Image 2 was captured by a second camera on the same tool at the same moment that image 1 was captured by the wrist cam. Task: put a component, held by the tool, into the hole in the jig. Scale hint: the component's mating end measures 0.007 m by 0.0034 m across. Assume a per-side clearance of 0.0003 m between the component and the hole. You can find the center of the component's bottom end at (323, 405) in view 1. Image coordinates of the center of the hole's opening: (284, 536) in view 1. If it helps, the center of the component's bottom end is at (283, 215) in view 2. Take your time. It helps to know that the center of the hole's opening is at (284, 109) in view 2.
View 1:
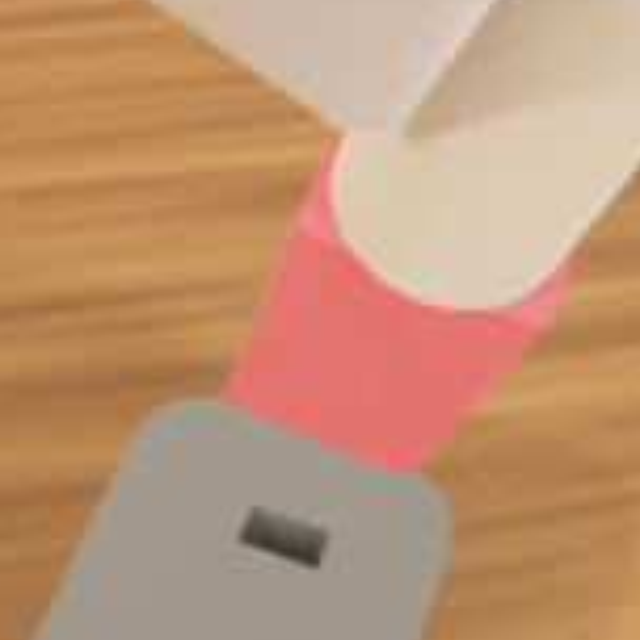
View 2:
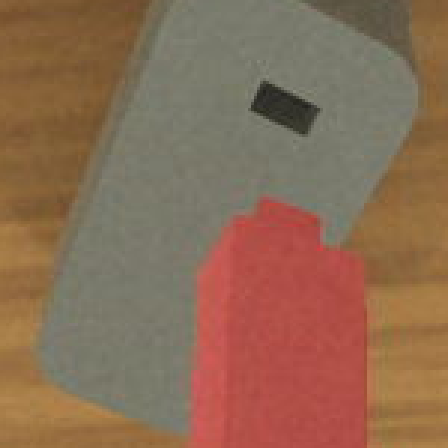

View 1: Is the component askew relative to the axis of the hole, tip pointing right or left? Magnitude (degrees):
5 deg left
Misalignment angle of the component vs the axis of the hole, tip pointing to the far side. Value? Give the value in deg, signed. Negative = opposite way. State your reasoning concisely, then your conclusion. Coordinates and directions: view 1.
If it were straight, the component would be seen about 33° from end-on
It's seen about 19° from end-on
Its rear end leans 33 - 19 = 14° to the near side, so its tip points to the far side
So: 14
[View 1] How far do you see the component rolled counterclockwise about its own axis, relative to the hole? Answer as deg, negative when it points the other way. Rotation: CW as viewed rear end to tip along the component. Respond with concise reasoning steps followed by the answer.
Across its tip, its midline runs from (282, 389) to (363, 422)
Matched to the hole, that would run from (282, 389) to (363, 422)
So it's rolled about 0°
So: 0
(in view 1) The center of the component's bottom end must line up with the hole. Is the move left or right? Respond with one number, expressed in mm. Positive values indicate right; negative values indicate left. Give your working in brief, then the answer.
Tip at (323, 405), hole at (284, 536)
Gap along the axis ≈ 22.9 mm
Pushed straight in, it lands at (285, 536)
Its miss has a component of 1.5 px right
Scale that way ≈ 10.96 px/mm
Offset = 1.5 / 10.96 = 0.1 mm
So: -0.1
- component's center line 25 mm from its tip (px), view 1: (387, 304)
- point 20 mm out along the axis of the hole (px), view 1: (315, 424)
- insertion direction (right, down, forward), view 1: [-0.03, 0.64, 0.77]
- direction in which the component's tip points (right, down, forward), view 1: [-0.04, 0.40, 0.92]
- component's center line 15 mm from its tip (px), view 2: (280, 329)
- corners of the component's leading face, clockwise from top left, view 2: (260, 194), (319, 215), (304, 235), (246, 215)
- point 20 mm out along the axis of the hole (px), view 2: (282, 200)
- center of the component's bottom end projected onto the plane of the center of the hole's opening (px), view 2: (286, 109)
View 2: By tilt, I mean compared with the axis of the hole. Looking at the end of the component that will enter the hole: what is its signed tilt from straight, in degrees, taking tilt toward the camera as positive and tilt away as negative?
16°
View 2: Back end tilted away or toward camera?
away
